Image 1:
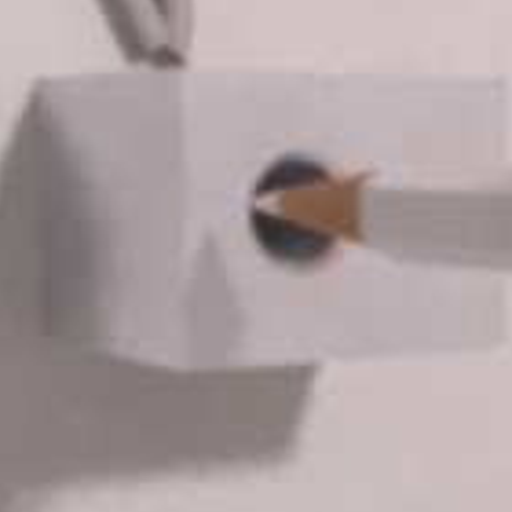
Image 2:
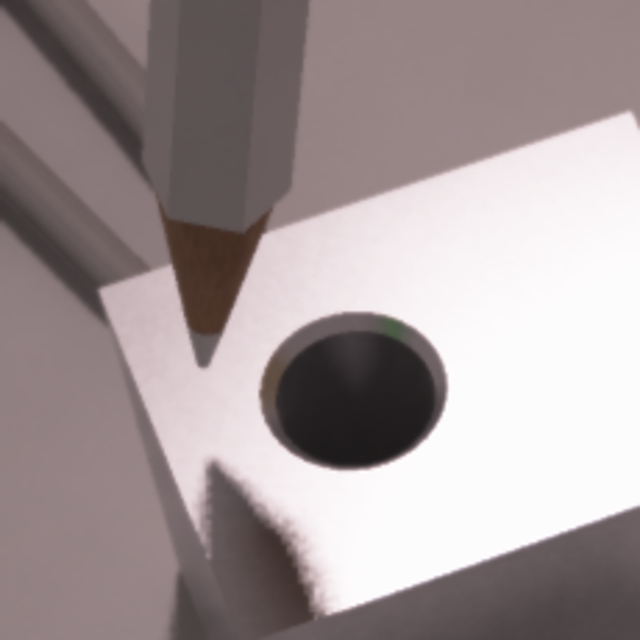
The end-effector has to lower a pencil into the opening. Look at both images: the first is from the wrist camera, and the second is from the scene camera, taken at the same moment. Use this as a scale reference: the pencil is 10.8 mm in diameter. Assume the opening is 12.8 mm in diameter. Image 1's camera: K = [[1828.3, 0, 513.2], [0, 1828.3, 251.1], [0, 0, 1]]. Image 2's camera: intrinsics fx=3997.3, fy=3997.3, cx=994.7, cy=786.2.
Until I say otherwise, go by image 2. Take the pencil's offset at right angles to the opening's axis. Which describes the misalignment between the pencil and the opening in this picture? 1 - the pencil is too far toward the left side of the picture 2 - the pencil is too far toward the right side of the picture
1
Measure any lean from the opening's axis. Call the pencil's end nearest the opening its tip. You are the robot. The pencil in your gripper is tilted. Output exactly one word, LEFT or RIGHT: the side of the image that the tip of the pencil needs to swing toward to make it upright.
RIGHT
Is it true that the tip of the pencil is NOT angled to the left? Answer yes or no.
no
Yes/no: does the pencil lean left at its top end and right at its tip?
no
